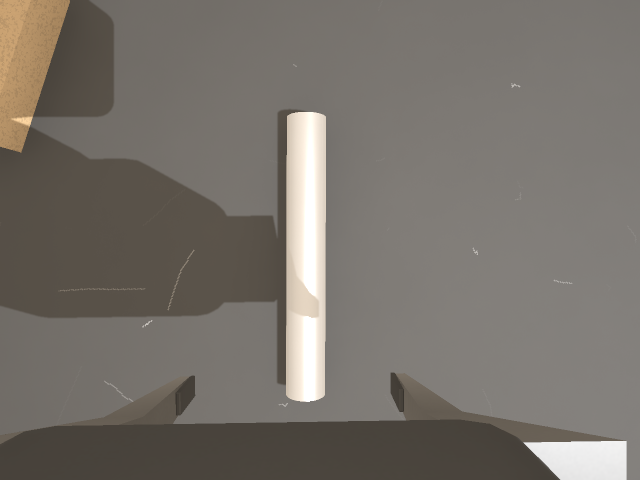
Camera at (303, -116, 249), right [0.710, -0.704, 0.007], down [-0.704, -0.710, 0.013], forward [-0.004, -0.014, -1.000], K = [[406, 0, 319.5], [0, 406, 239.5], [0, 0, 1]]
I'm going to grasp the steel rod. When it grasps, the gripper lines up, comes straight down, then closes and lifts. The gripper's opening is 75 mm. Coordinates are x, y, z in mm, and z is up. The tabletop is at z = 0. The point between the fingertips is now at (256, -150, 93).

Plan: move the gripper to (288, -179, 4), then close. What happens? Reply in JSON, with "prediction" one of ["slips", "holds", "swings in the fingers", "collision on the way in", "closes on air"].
{"prediction": "collision on the way in"}

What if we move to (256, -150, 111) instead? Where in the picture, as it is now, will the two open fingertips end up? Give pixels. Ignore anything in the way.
(179, 405) and (399, 402)

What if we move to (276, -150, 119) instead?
(215, 371) and (448, 368)

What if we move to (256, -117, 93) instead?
(133, 323) and (328, 320)

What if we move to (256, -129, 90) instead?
(158, 344) and (350, 341)
